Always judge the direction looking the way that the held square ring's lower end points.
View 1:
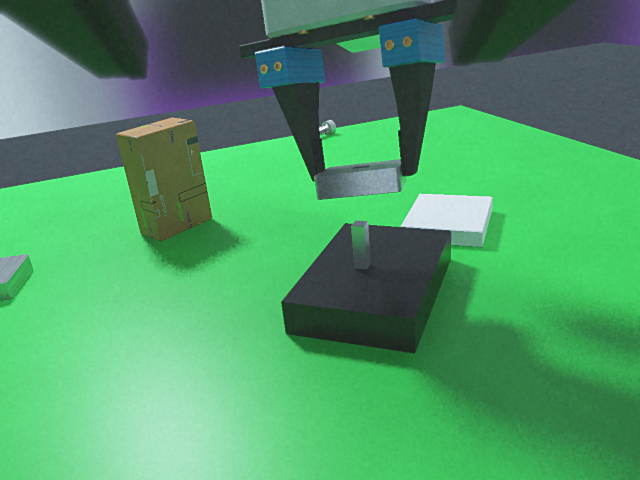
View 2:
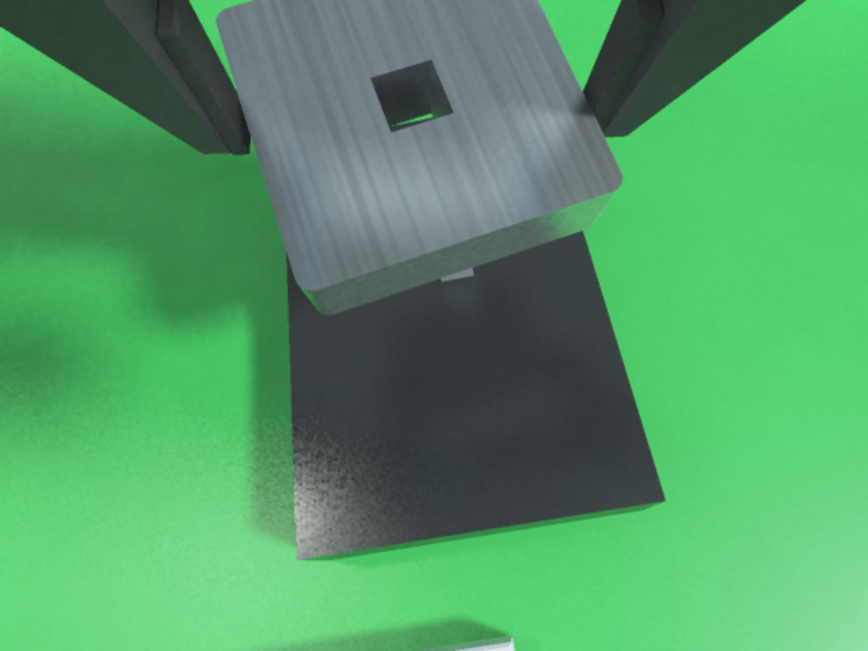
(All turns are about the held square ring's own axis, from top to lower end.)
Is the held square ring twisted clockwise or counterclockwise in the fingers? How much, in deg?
17° counterclockwise
